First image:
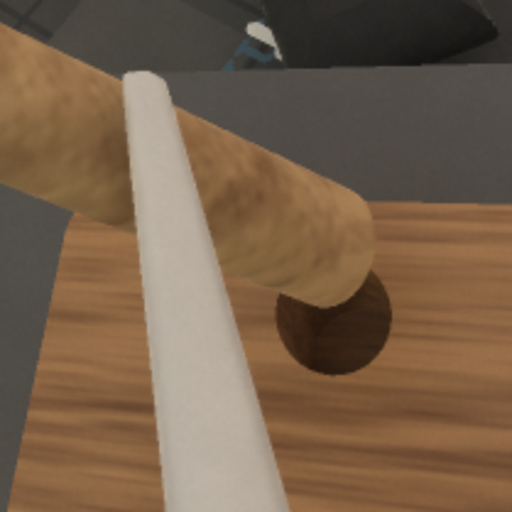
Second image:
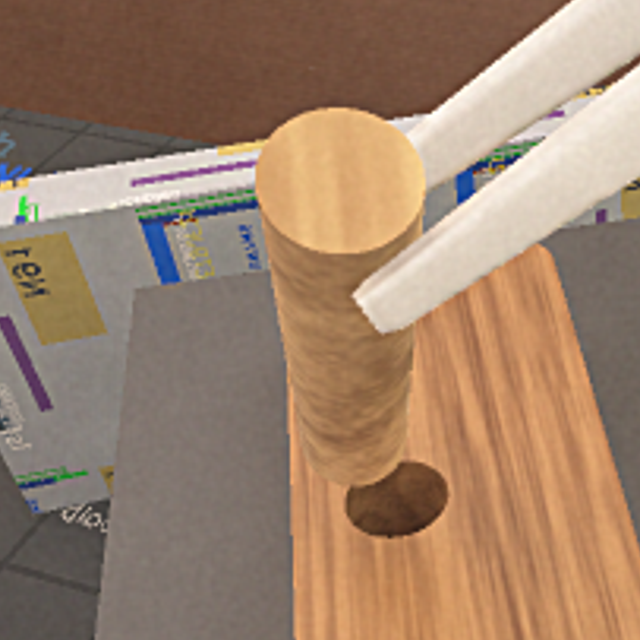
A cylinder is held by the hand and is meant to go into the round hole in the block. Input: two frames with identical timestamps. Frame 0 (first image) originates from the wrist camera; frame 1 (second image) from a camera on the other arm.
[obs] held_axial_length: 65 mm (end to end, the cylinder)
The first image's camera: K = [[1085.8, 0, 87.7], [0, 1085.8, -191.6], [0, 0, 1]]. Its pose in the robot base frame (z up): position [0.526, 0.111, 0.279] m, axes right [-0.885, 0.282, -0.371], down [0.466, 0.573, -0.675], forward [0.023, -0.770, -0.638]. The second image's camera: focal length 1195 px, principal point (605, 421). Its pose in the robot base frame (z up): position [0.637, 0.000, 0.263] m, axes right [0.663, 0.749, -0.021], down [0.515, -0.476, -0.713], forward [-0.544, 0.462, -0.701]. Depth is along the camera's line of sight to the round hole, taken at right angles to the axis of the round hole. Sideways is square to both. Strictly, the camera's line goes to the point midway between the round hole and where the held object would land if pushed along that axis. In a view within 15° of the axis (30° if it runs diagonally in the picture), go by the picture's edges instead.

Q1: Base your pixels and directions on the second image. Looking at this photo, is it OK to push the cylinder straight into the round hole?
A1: Not yet. Swing the cylinder's tail end 3.7° left and 27.3° away from the camera, pivoting on its bottom. Move the cylinder 3.8 mm right and 2.2 mm towards the camera. Then slide it straight in.
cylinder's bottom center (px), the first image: (328, 245)
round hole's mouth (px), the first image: (332, 313)
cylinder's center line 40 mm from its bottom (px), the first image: (74, 135)
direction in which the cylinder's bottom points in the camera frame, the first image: [0.76, 0.47, 0.45]
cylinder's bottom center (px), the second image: (354, 436)
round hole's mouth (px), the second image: (396, 497)
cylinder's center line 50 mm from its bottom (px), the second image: (345, 264)
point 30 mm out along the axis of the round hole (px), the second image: (362, 334)
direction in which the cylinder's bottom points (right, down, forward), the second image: [-0.18, 0.34, 0.92]
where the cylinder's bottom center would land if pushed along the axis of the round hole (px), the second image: (367, 492)
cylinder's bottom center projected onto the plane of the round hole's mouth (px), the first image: (348, 282)
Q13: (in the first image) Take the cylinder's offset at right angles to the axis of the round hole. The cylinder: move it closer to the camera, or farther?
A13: Closer
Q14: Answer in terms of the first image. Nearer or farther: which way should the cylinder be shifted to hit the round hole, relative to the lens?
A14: Nearer
